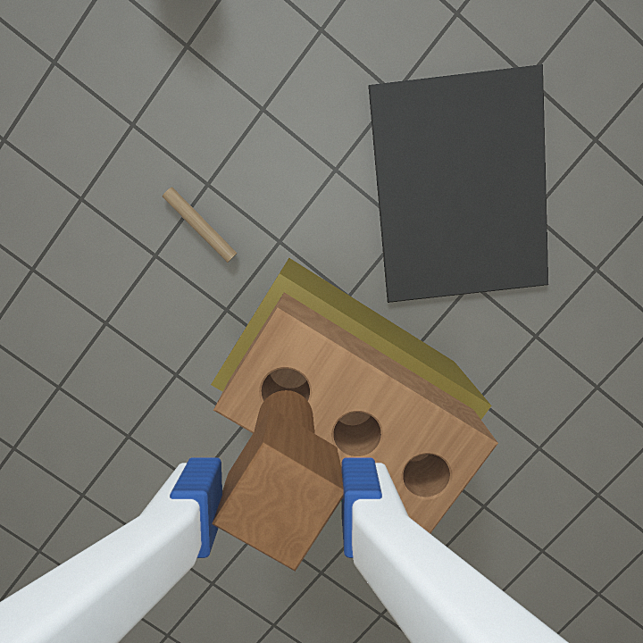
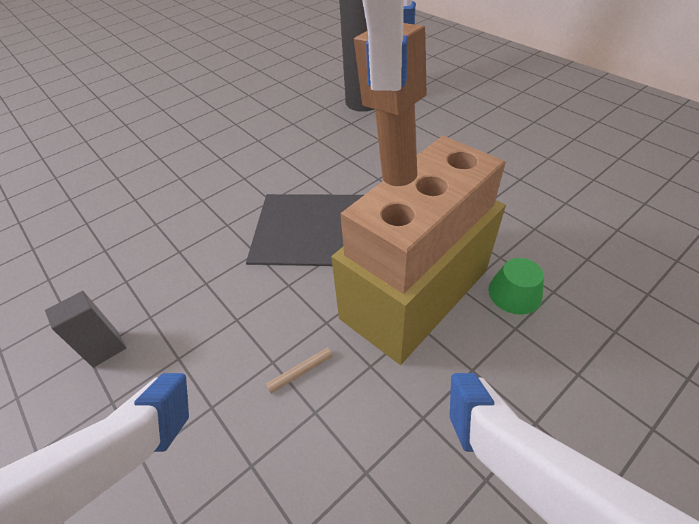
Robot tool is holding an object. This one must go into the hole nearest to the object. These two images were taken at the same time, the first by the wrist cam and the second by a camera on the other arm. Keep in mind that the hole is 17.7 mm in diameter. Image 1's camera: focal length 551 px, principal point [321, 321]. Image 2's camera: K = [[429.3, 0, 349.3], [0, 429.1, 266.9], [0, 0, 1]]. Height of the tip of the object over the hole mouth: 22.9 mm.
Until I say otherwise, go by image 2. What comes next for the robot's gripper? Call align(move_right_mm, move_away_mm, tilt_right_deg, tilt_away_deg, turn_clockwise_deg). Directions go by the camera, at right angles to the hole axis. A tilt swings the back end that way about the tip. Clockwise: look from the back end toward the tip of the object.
align(-0.1, -1.6, 6, -3, 0)
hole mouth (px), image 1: [285, 392]
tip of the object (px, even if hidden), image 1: [285, 416]
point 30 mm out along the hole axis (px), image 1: [279, 424]
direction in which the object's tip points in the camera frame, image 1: [-0.04, -0.11, 0.99]
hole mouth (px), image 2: [397, 213]
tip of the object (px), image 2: [399, 177]
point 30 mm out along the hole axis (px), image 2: [400, 167]
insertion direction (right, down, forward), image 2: [0.05, 0.65, 0.76]
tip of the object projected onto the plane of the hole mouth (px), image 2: [398, 211]
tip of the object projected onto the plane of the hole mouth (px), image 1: [289, 392]
